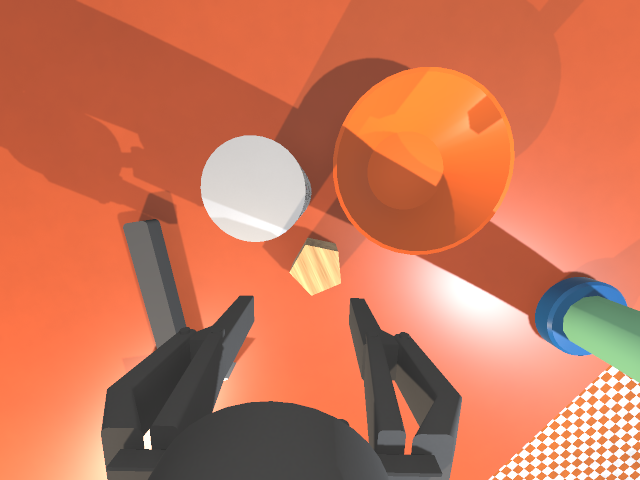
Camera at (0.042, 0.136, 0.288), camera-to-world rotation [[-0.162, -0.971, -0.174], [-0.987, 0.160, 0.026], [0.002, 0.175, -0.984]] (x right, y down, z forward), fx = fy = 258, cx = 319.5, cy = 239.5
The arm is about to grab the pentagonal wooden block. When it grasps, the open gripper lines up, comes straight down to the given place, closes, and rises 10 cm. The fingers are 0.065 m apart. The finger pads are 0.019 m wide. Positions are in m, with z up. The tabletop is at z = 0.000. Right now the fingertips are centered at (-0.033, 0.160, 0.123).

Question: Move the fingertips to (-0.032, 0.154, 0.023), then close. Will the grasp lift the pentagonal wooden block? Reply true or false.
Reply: true

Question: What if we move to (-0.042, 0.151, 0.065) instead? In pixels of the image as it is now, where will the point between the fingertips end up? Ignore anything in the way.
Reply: (317, 290)
